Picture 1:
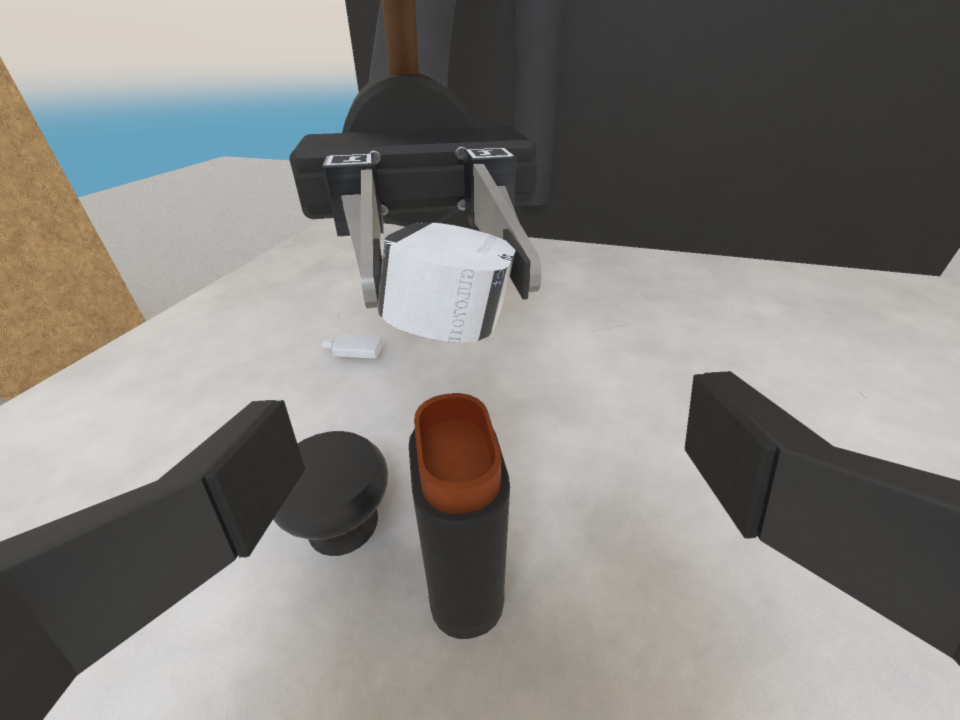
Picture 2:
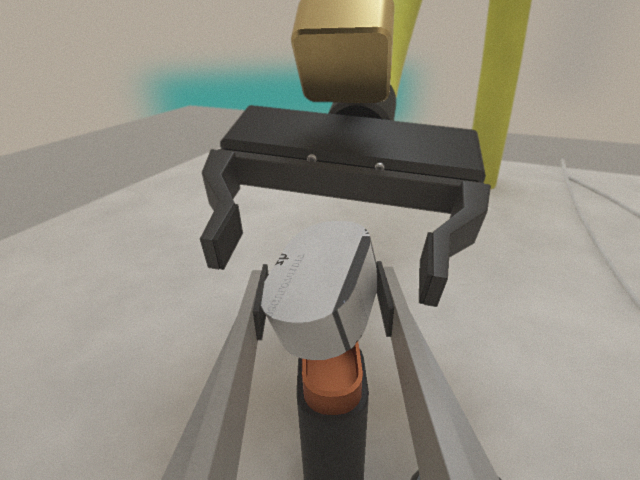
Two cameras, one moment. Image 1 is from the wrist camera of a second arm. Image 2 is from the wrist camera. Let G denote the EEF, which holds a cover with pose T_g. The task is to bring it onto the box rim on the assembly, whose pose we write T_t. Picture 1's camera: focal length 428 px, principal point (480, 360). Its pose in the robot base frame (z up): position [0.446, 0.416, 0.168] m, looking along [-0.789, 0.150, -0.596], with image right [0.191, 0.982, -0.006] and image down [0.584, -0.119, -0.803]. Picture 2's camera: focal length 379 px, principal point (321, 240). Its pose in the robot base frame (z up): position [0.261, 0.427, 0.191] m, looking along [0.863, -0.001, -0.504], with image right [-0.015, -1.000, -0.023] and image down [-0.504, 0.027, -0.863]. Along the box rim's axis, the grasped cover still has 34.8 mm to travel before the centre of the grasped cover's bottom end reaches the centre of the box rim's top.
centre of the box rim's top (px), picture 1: (455, 435)
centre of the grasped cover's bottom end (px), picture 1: (444, 306)
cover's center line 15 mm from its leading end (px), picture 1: (455, 246)
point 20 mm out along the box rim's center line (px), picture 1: (452, 379)
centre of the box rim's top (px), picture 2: (331, 355)
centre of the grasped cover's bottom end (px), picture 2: (330, 302)
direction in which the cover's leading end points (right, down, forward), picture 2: [0.26, 0.77, 0.59]
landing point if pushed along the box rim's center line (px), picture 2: (331, 379)
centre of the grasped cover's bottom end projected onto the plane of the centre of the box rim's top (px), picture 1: (451, 409)

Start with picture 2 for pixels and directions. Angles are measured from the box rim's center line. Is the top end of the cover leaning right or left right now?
Left

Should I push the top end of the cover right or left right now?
Right

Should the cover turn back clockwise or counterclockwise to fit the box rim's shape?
counterclockwise

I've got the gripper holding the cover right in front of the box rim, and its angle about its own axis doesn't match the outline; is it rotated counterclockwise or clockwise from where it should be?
It's rotated 21° clockwise from where it should be.

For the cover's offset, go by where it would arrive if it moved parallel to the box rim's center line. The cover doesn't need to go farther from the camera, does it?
Yes, it does.

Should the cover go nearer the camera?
No

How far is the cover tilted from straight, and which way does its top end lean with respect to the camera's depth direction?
7 degrees, top end toward the camera

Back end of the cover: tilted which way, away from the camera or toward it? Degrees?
Toward the camera, 7°

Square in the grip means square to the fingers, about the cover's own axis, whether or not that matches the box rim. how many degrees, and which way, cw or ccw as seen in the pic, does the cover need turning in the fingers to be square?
20° ccw

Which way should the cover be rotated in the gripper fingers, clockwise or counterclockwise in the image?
Counterclockwise

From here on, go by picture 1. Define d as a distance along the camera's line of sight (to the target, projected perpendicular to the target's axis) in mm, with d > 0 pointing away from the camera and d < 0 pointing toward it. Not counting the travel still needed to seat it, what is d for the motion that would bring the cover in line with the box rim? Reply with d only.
-10.7

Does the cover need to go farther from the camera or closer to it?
Closer to the camera, by 10.7 mm.

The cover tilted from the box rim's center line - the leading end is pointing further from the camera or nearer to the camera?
nearer
